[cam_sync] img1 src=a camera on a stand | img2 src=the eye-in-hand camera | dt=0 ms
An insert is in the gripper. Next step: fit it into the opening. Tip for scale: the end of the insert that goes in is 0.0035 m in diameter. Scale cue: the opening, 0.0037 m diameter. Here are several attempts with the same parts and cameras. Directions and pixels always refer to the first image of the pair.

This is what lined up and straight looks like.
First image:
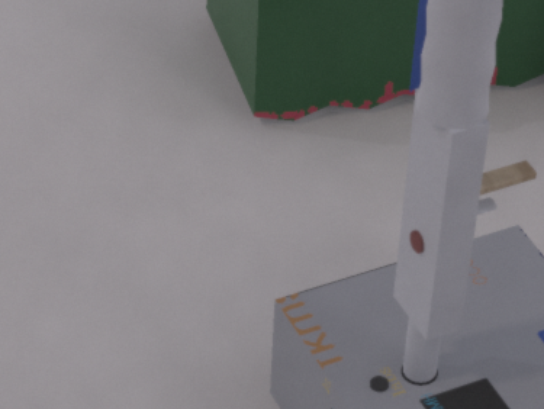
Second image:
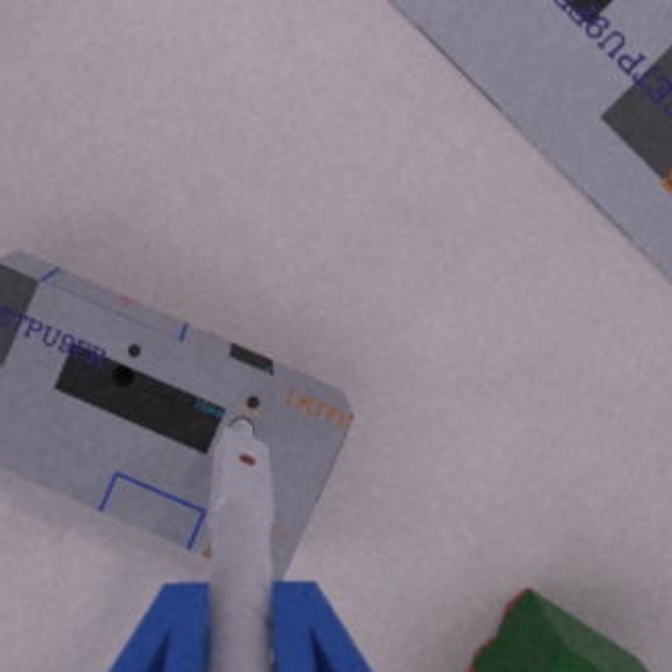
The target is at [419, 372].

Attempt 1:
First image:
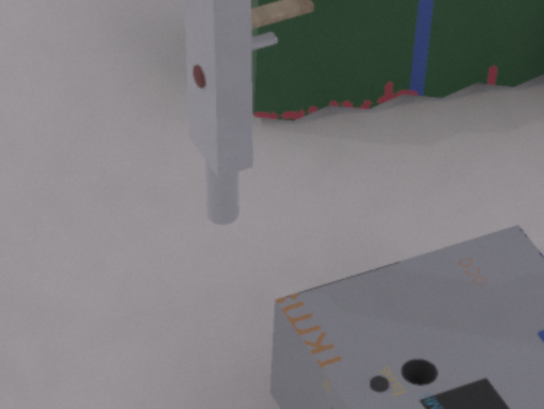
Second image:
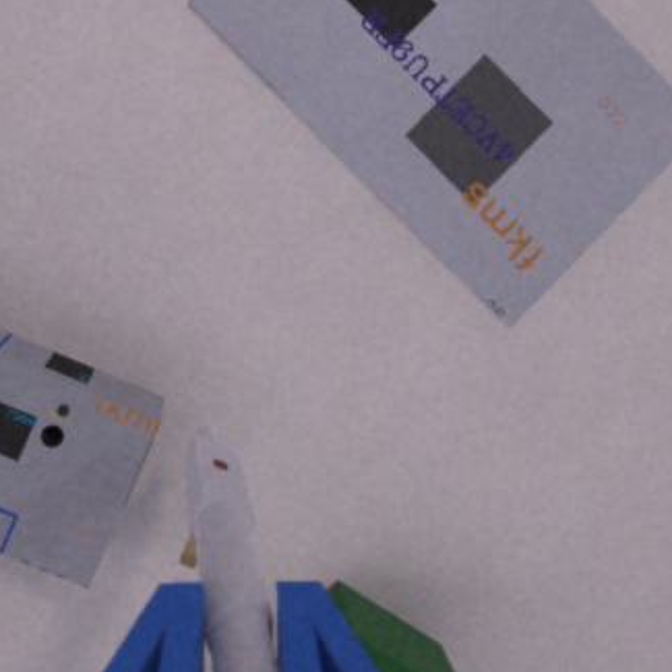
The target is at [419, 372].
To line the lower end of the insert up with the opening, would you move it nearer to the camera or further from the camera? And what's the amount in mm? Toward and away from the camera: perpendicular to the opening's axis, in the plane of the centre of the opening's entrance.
nearer, 14 mm

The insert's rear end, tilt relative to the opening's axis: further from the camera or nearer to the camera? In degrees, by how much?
0°

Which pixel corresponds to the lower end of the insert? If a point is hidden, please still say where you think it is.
[222, 214]

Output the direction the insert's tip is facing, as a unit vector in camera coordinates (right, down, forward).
[-0.02, 0.69, 0.73]

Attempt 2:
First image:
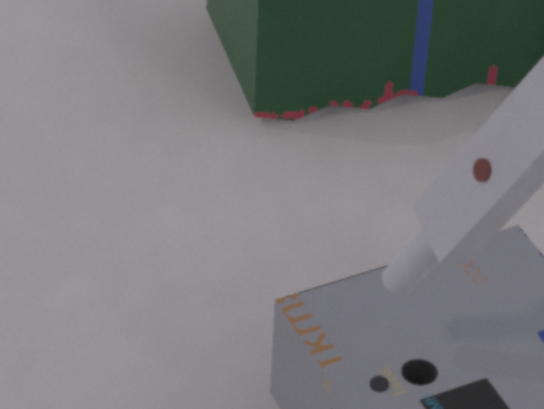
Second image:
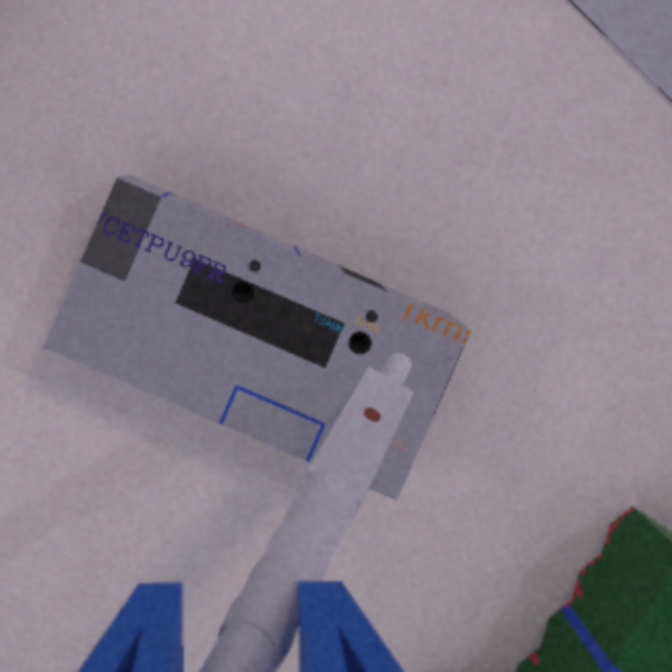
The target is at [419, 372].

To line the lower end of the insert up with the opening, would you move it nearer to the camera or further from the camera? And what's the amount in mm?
nearer, 4 mm

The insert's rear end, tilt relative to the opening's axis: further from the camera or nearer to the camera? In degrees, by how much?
nearer, 2°

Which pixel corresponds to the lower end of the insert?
[395, 282]

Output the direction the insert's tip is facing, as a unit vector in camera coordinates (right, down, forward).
[-0.50, 0.53, 0.68]

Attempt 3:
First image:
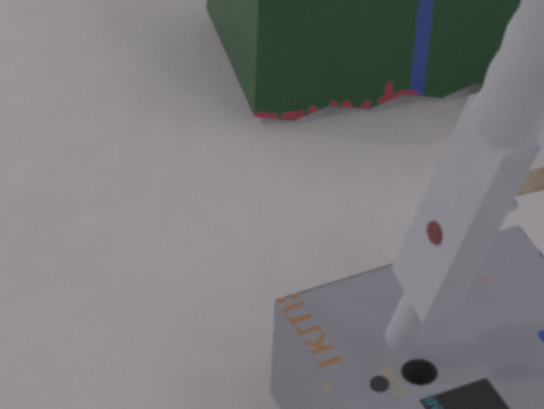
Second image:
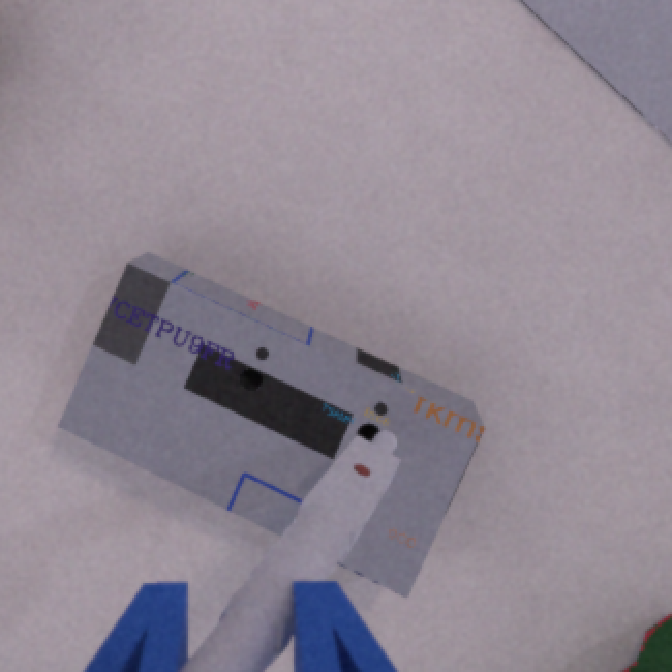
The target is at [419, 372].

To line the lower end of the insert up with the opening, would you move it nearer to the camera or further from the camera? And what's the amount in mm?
nearer, 1 mm

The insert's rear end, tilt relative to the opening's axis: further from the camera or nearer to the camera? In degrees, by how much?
nearer, 8°

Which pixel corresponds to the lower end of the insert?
[401, 338]

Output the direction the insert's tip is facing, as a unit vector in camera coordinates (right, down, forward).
[-0.24, 0.53, 0.81]
